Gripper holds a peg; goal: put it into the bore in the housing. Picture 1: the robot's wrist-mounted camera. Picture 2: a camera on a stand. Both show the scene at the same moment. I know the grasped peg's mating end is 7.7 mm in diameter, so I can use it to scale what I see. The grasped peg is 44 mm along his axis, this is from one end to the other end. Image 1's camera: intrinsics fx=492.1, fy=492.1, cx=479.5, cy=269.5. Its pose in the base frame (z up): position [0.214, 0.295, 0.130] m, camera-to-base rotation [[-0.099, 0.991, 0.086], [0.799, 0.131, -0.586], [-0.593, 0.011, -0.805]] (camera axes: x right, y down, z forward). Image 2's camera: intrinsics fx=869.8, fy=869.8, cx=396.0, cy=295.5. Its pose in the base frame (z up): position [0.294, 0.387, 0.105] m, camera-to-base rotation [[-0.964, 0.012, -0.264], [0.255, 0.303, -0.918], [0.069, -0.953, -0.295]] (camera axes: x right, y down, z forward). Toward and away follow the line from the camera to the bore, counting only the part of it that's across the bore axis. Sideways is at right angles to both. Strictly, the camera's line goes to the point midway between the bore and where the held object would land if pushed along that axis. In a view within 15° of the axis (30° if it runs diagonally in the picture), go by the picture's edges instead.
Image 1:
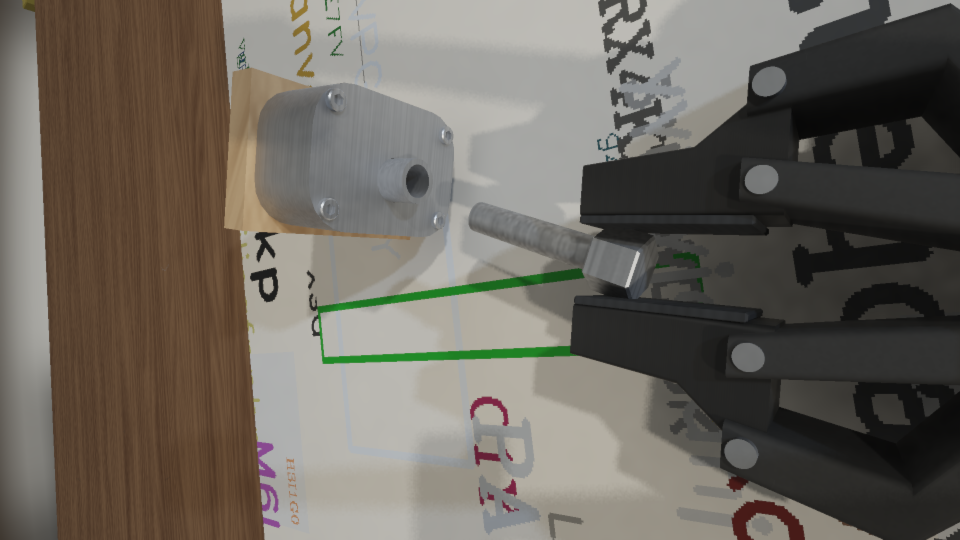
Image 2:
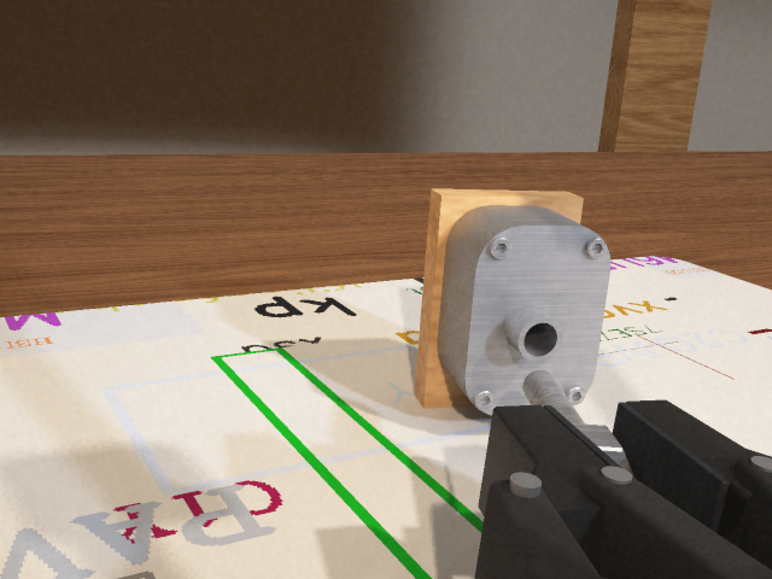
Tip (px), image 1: (478, 216)
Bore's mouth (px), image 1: (417, 181)
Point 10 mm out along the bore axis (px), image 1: (446, 182)
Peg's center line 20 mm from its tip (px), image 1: (543, 238)
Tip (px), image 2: (539, 385)
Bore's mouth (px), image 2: (540, 339)
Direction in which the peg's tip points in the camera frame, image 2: [-0.08, -0.28, 0.96]
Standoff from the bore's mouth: 18 mm
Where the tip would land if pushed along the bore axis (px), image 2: (509, 356)
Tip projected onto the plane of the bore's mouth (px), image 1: (425, 212)
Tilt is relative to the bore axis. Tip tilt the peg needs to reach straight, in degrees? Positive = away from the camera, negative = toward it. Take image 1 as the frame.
-2°
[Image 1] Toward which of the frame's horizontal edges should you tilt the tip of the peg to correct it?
Toward the bottom edge
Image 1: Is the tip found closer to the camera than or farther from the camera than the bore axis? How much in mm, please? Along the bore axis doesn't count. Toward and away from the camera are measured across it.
4 mm farther
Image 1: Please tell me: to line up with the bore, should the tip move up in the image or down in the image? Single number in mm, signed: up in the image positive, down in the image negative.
8
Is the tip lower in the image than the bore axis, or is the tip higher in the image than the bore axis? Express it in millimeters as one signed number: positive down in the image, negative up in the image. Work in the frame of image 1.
8
